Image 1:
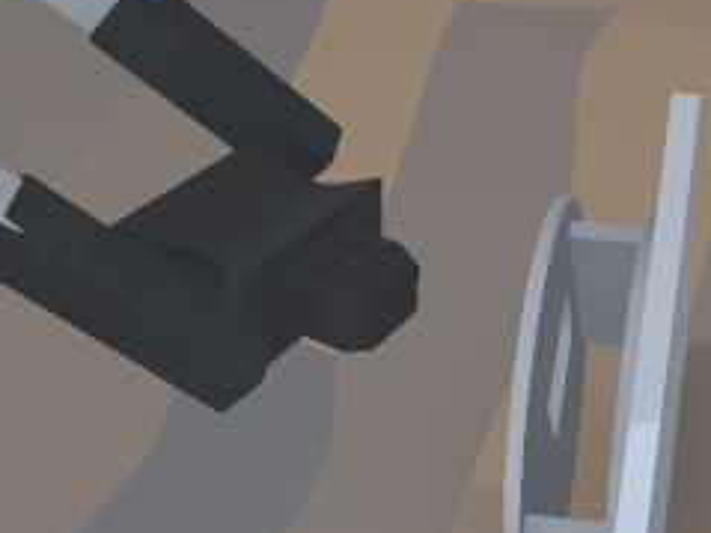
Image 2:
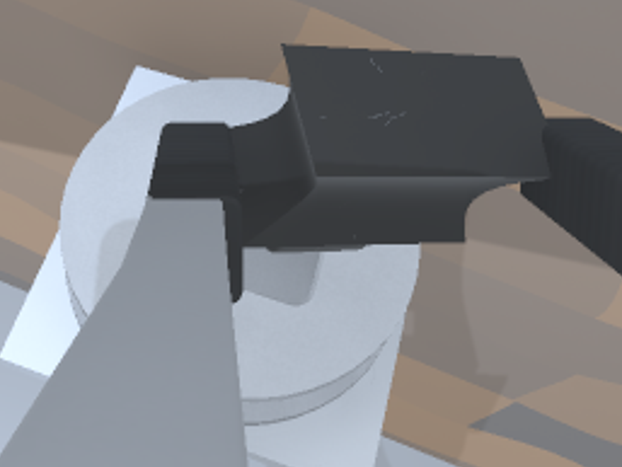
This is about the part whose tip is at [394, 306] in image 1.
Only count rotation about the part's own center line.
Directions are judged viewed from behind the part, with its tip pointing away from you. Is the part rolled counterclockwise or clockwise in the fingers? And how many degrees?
counterclockwise, 10°

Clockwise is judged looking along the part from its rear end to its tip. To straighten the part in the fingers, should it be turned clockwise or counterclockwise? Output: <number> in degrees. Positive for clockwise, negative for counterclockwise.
10
